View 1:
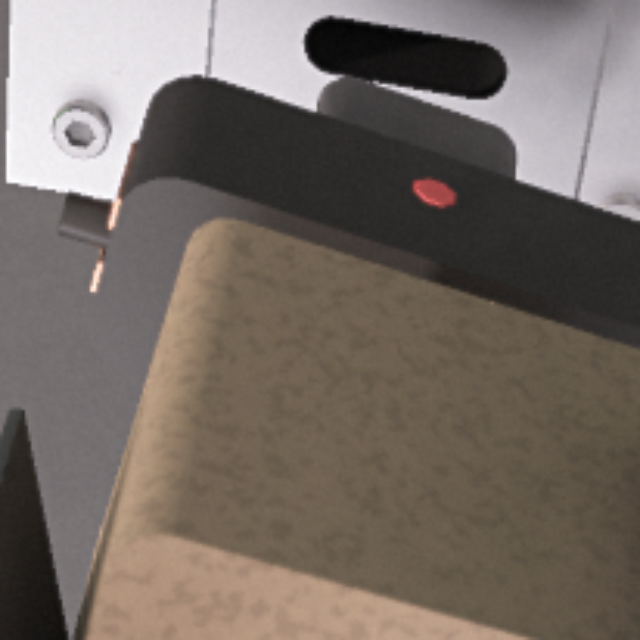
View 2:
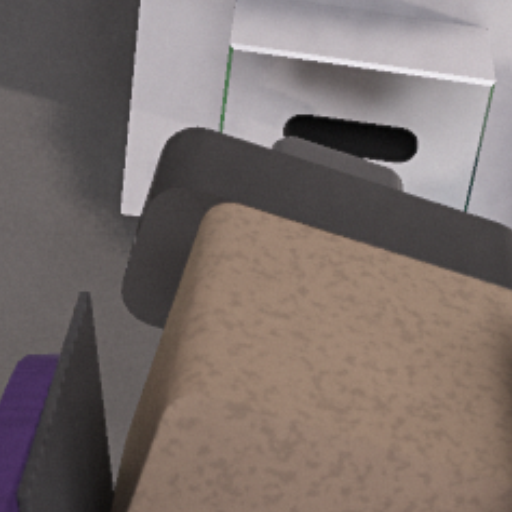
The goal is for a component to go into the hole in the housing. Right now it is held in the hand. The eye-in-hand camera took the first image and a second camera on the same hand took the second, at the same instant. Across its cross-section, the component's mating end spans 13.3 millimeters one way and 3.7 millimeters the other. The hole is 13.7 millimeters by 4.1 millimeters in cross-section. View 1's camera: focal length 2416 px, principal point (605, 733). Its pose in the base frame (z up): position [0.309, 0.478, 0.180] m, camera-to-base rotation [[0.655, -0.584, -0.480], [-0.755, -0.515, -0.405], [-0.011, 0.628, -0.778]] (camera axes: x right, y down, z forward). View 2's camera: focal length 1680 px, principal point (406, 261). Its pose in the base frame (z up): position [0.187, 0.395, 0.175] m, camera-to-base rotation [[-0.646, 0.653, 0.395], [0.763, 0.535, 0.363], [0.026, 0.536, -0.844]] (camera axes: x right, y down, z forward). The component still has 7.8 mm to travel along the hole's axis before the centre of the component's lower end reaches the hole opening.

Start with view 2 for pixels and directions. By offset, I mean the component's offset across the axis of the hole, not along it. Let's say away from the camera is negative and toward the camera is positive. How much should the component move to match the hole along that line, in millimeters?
-1.0 mm
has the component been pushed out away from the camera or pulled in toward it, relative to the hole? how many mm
pulled in toward the camera, 1.0 mm
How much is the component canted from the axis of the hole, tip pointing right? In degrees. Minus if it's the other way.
1
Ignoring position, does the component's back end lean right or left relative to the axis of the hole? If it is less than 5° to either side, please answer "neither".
neither
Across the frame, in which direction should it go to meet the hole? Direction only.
right
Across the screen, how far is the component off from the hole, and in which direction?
1.4 mm to the left
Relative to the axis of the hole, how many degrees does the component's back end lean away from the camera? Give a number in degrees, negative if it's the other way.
-4
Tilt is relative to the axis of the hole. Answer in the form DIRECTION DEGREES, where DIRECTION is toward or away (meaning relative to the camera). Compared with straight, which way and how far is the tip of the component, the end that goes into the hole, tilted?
away 4
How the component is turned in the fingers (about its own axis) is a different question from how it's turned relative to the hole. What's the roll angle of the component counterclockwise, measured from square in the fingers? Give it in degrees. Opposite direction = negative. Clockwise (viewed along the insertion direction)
-21
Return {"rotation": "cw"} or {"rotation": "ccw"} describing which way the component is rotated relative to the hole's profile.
{"rotation": "cw"}
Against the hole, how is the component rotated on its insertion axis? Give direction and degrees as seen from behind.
Clockwise 11°
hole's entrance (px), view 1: (405, 58)
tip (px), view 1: (418, 124)
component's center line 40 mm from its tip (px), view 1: (374, 500)
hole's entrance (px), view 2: (351, 138)
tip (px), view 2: (336, 167)
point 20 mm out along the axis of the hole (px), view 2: (350, 244)
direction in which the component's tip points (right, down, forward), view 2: [-0.01, -0.48, 0.88]
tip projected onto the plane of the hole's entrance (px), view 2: (337, 129)
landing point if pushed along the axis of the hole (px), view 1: (426, 74)
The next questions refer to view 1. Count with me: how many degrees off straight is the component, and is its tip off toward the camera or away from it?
3 degrees, toward the camera.
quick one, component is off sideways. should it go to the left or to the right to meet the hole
to the left
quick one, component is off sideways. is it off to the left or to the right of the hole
to the right
